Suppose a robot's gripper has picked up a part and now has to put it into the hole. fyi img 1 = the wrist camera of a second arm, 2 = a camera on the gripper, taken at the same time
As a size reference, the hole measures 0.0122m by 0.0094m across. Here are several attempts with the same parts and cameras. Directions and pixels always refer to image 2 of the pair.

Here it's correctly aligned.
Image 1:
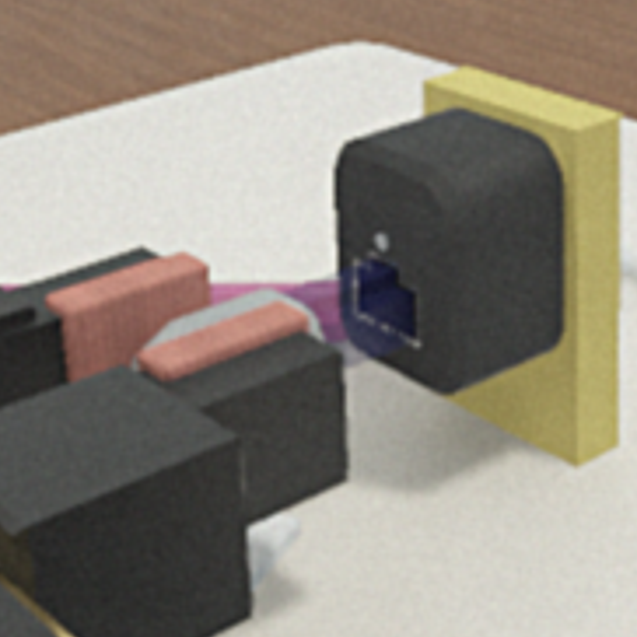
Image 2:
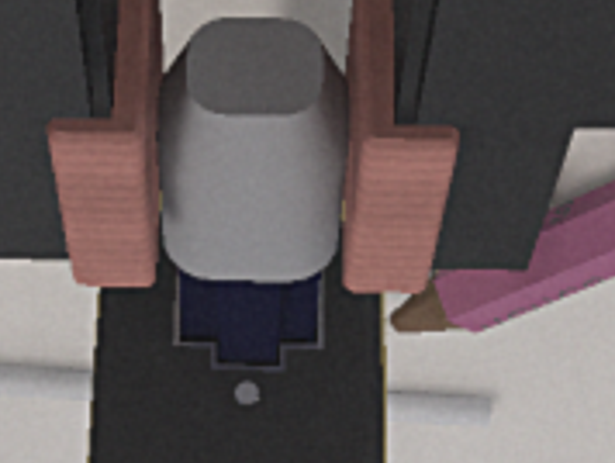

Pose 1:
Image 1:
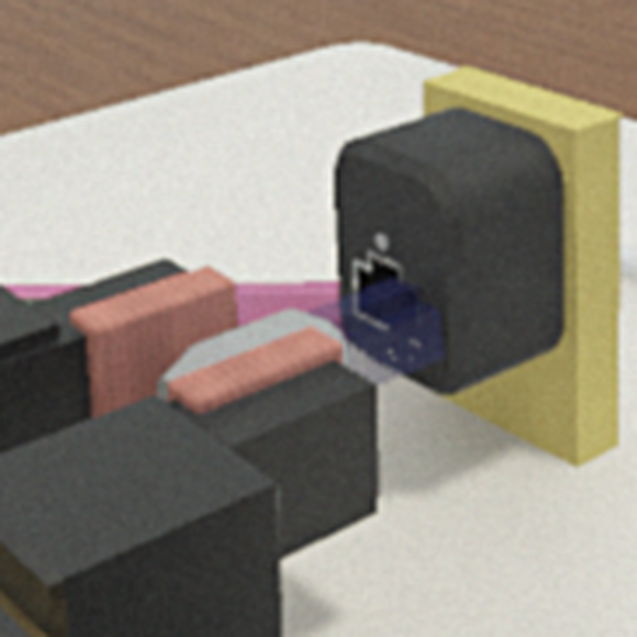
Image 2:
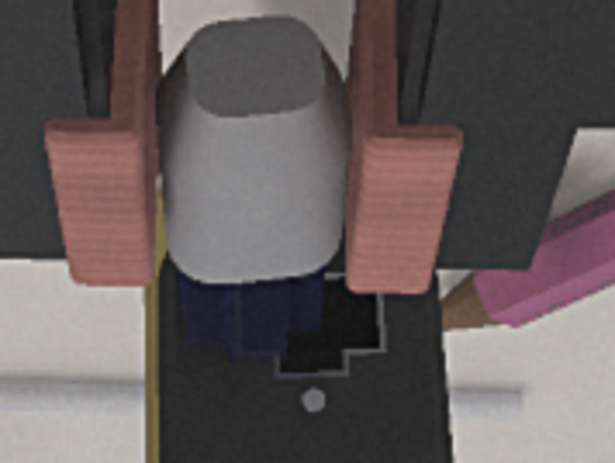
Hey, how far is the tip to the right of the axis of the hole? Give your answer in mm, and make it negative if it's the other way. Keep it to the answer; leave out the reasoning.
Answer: -5
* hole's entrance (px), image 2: [309, 313]
